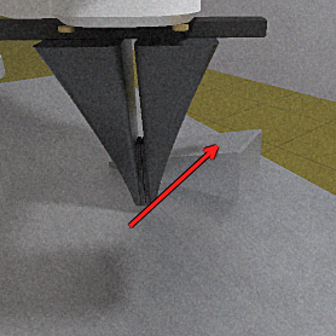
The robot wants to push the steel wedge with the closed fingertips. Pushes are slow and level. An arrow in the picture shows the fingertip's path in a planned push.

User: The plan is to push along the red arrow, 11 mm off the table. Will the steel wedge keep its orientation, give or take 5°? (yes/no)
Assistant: no
